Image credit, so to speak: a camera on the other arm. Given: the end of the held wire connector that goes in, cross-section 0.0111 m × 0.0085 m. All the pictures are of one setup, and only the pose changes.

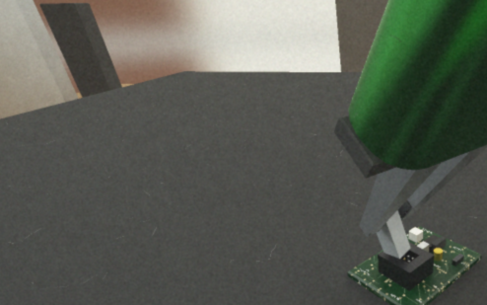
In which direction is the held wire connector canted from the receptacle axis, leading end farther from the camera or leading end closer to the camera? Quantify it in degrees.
Farther, 4°
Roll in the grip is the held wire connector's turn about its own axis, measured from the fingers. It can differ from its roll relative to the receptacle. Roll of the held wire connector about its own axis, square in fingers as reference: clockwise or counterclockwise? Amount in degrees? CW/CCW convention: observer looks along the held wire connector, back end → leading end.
Counterclockwise, 5°
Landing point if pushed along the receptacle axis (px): (397, 255)

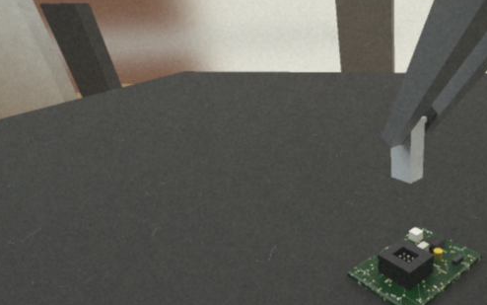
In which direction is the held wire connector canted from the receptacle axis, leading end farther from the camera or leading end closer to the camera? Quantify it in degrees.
0°
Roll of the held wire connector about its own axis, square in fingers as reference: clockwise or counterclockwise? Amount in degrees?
0°
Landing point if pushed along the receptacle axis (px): (405, 254)

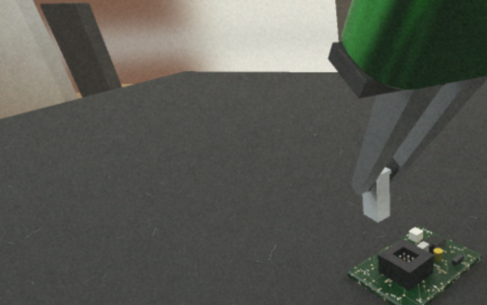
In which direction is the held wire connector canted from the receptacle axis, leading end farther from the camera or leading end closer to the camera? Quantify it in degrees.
Farther, 3°
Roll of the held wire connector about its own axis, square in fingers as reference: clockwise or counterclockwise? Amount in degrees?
0°
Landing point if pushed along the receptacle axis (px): (377, 239)

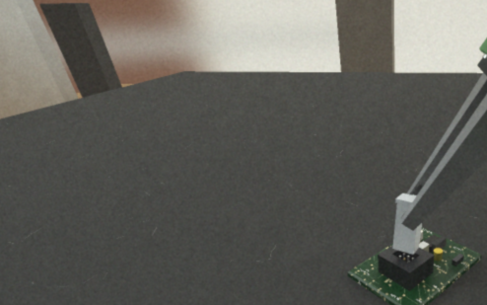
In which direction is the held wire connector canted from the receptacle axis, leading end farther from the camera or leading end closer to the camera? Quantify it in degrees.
Closer, 7°
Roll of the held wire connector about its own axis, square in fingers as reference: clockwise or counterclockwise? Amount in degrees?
Clockwise, 18°
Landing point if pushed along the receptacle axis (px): (405, 254)

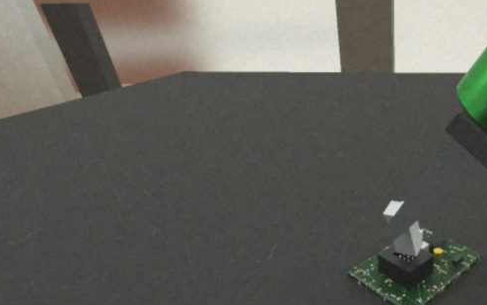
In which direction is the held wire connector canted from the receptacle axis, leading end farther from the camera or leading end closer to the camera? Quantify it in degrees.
Farther, 13°
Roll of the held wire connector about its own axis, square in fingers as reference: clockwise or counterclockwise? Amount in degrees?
Clockwise, 1°
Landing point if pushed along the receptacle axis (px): (409, 255)

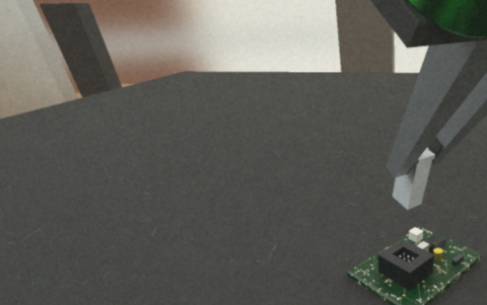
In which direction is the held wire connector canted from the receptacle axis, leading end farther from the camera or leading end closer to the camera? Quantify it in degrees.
Farther, 10°
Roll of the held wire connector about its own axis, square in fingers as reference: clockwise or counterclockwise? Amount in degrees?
0°
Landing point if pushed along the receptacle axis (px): (405, 254)

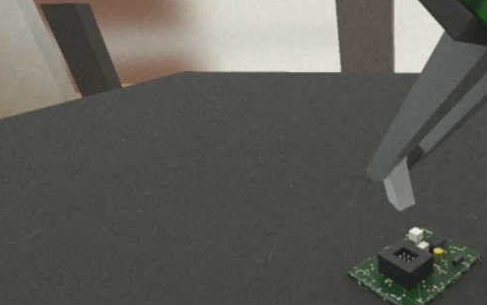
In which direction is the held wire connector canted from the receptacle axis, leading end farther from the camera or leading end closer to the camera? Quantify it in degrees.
Farther, 11°
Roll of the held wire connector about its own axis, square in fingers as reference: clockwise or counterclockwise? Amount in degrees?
Clockwise, 26°
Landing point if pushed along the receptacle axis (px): (401, 248)

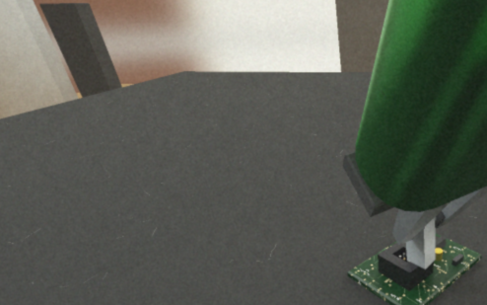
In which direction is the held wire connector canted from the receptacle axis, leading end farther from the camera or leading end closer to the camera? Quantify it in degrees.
Farther, 4°
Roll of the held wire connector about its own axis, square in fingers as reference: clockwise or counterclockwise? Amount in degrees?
Counterclockwise, 18°
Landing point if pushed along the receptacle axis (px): (421, 261)
